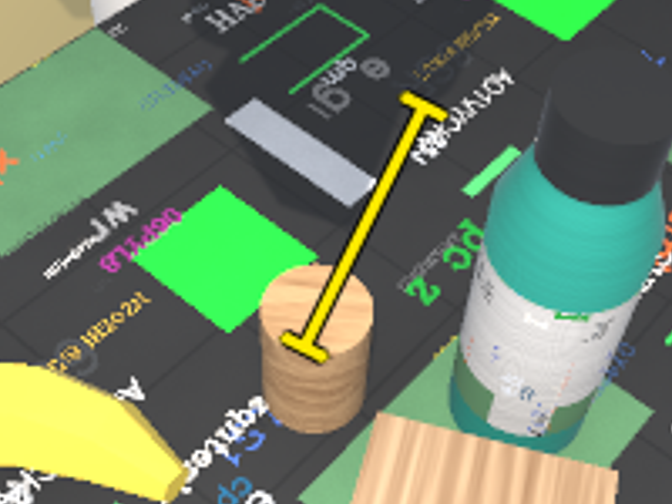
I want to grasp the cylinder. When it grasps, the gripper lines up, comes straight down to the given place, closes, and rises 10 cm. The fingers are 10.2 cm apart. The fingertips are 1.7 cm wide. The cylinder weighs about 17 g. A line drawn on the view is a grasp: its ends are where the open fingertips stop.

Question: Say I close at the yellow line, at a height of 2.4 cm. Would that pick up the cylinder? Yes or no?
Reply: No
